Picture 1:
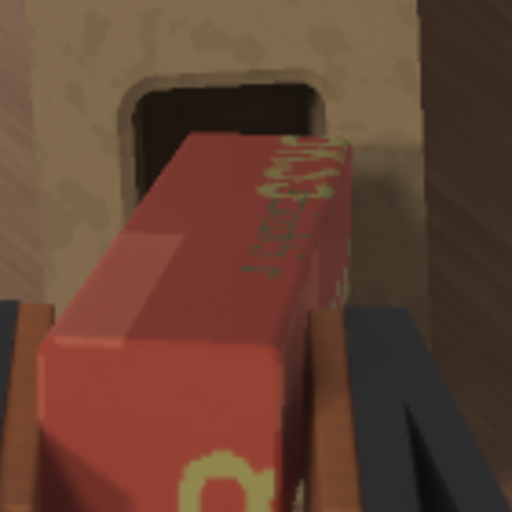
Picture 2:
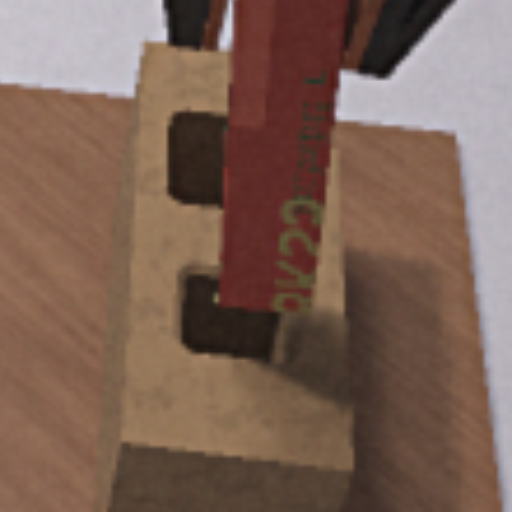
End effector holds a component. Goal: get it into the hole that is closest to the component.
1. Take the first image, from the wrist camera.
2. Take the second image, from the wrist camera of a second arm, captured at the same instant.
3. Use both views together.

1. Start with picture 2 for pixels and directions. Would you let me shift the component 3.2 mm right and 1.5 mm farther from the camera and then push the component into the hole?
Not yet. That move goes the wrong way. Tilt the component's tail end 6 deg right and 6 deg farther from the camera, pivoting on its tip. Roll it 4 deg counterclockwise, as seen from its tail end. Move the component 3.2 mm left and 1.5 mm farther from the camera. Then push it straight in.

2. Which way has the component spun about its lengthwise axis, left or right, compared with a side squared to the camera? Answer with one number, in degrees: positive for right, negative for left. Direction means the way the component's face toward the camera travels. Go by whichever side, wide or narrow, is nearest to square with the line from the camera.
0

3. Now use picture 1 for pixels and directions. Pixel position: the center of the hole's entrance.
(232, 184)

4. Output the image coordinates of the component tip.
(267, 217)

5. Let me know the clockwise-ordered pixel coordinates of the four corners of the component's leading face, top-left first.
(189, 136), (348, 141), (344, 297), (188, 291)

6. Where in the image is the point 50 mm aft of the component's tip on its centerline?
(203, 360)

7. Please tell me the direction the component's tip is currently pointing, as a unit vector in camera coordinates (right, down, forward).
[0.10, -0.26, 0.96]

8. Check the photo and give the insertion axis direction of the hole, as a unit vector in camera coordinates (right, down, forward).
[-0.03, -0.17, 0.98]

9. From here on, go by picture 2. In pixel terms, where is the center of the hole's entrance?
(237, 312)

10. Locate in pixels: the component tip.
(267, 275)

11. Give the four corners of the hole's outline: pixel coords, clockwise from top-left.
(184, 267), (291, 279), (293, 359), (182, 345)

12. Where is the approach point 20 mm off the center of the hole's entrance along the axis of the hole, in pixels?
(259, 229)

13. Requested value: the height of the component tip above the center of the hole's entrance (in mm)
11.7 mm

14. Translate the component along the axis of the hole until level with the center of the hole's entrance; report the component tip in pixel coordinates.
(254, 322)

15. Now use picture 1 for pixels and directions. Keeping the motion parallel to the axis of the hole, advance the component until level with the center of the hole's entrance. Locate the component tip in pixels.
(263, 203)

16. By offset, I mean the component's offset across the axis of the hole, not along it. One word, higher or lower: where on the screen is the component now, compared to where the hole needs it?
lower

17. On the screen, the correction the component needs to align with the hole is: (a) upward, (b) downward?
(a) upward
